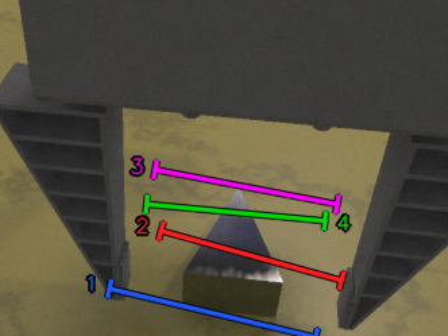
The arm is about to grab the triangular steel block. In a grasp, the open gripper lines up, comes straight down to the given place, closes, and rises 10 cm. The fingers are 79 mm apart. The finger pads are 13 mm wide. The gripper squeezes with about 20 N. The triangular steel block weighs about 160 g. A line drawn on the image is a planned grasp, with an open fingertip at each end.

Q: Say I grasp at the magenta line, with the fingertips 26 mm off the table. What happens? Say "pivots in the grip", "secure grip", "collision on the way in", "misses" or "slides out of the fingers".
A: misses
